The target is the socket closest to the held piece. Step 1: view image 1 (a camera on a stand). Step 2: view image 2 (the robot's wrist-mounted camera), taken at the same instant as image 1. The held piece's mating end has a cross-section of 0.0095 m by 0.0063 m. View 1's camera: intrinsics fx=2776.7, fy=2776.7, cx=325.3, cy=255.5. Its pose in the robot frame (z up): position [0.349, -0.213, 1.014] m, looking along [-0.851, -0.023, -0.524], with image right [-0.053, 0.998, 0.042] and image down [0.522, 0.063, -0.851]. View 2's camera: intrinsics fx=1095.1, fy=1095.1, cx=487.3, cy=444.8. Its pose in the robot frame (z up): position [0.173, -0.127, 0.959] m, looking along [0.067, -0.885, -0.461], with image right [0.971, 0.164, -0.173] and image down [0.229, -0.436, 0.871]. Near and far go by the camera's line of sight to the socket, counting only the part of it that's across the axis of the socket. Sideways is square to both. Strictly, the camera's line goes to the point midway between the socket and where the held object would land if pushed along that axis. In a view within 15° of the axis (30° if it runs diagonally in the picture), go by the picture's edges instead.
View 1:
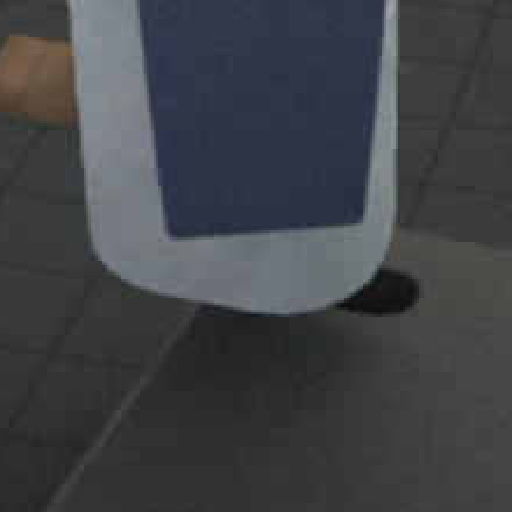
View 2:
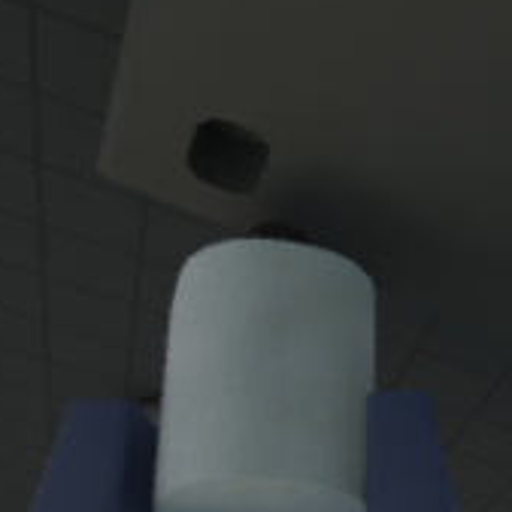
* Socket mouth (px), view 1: (356, 286)
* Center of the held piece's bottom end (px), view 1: (244, 286)
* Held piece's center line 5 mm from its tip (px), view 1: (242, 243)
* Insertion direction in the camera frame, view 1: [-0.04, 0.85, 0.52]
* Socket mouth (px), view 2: (228, 159)
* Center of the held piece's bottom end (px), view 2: (274, 247)
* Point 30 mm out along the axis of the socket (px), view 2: (131, 415)
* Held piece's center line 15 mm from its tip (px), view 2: (268, 371)
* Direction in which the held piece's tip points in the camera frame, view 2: [-0.03, -0.91, 0.40]
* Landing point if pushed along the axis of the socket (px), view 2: (281, 228)
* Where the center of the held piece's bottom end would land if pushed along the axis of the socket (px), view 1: (243, 313)
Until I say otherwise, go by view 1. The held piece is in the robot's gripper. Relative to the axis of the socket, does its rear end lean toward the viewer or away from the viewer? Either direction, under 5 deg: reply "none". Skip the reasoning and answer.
Toward
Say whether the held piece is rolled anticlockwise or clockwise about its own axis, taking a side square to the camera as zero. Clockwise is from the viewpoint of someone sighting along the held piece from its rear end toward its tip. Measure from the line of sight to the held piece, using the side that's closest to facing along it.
Clockwise
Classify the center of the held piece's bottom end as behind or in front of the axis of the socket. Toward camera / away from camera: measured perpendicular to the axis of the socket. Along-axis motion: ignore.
In front
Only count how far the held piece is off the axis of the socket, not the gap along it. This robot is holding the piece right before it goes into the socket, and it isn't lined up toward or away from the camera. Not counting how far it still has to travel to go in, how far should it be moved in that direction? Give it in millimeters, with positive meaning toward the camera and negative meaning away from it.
-5.0 mm
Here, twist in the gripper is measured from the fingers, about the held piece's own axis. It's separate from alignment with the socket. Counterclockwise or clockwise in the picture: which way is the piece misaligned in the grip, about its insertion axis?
clockwise
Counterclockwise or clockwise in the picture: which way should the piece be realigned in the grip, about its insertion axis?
counterclockwise
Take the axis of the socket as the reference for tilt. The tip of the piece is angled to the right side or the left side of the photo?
It is angled to the right side.
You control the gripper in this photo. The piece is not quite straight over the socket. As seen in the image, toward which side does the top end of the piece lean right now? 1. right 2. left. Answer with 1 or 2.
2
